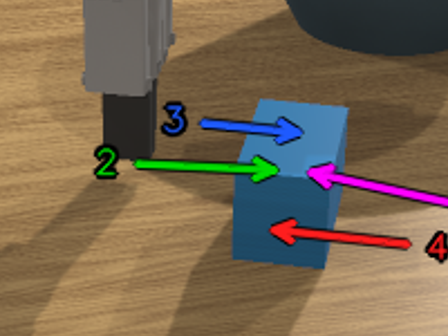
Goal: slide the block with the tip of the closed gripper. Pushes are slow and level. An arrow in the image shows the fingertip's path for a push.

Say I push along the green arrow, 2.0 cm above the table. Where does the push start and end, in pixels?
From [138, 163] to [273, 170]

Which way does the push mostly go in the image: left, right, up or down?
right

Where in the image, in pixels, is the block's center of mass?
[291, 181]

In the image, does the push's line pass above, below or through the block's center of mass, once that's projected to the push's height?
Through it

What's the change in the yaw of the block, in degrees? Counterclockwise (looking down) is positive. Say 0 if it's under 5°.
0
